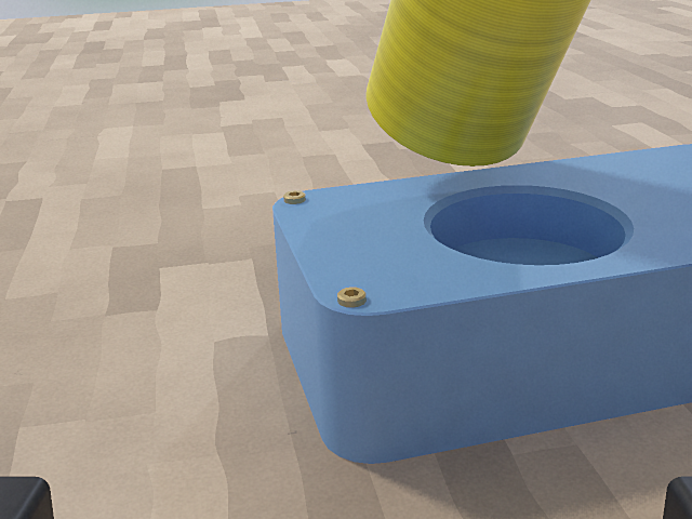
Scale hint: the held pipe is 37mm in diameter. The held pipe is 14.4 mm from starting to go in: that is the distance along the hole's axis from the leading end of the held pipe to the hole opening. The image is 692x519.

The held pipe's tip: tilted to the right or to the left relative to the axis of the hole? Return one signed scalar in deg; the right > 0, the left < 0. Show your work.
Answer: Tip at x=446, y=109
20 mm back along its center line: x=475, y=32
If it were straight, that would be at x=448, y=17
The difference has a component of 28.1 px to the right
At about 4.84 px/mm, that's 28.1 / 4.84 = 5.8 mm
Its rear end leans asin(5.8 / 20) = 17° that way, so its tip points to the left
So: -17
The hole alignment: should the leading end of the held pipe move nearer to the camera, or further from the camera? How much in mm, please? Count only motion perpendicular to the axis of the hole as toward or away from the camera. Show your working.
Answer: Tip at x=446, y=109, hole at x=526, y=220
Gap along the axis ≈ 14.4 mm
Pushed straight in, it lands at x=445, y=171
Its miss has a component of 47.1 px further from the camera
Scale that way ≈ 1.67 px/mm
Offset = 47.1 / 1.67 = 28.2 mm
So: 28.2 mm nearer
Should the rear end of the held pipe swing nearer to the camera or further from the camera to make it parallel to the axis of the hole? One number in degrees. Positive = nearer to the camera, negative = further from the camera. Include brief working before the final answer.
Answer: If it were straight, the held pipe would be seen about 75° from end-on
It's seen about 55° from end-on
Its rear end leans 75 - 55 = 20° nearer to the camera, so its tip points further from the camera
So: -20
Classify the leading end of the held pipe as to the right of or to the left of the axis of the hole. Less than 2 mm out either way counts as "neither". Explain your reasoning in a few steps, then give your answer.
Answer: Tip at x=446, y=109, hole at x=526, y=220
Gap along the axis ≈ 14.4 mm
Pushed straight in, it lands at x=445, y=171
Its miss has a component of 81.8 px to the left
Scale that way ≈ 4.75 px/mm
Offset = 81.8 / 4.75 = 17.2 mm
So: Left
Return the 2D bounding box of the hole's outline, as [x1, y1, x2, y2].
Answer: [430, 187, 625, 261]
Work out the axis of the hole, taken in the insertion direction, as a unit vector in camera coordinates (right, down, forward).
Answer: [0.03, 0.90, 0.43]
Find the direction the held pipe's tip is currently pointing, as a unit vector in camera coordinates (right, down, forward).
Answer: [-0.20, 0.66, 0.72]
